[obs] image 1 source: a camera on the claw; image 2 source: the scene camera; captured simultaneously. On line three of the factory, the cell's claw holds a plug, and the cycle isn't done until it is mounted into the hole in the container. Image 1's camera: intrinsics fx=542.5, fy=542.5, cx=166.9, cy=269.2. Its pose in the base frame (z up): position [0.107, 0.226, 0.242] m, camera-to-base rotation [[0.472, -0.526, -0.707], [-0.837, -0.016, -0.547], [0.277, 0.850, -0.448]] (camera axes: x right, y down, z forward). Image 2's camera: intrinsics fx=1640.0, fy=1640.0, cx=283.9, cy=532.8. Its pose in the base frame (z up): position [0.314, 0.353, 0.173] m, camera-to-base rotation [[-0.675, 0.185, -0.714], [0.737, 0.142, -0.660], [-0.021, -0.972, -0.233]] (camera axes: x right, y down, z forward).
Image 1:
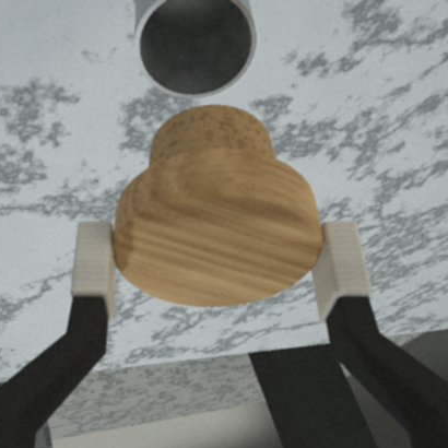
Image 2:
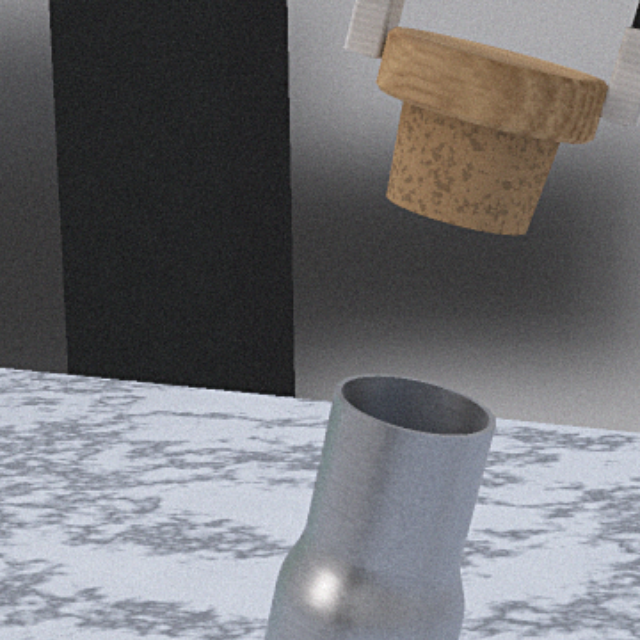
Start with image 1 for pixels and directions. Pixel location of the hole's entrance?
[195, 47]
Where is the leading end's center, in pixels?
[210, 151]
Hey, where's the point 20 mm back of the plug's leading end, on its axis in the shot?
[213, 213]
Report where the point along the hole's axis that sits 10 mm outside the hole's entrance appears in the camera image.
[197, 67]
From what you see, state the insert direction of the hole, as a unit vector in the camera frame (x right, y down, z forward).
[-0.03, -0.81, 0.58]
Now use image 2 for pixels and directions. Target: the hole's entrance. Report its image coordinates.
[415, 404]
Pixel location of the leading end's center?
[456, 213]
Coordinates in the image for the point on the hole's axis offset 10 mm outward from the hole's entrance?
[425, 362]
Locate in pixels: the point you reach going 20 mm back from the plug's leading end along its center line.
[482, 118]
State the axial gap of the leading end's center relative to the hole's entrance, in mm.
42.5
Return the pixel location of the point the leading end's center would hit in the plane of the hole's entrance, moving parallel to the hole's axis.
[412, 400]
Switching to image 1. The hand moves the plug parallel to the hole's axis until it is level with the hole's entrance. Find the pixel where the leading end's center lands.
[199, 54]
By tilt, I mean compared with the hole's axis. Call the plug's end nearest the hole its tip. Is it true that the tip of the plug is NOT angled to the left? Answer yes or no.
yes
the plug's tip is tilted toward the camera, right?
yes
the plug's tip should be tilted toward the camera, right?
no
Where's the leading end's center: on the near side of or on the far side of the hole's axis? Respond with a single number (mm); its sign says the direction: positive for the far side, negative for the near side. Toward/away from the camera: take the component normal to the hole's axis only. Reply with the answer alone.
2.5
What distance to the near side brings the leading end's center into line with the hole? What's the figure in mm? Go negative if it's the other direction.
2.5
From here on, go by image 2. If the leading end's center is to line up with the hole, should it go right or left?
Right
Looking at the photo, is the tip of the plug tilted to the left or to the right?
To the left.
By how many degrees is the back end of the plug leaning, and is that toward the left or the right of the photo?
2.2°, toward the right.
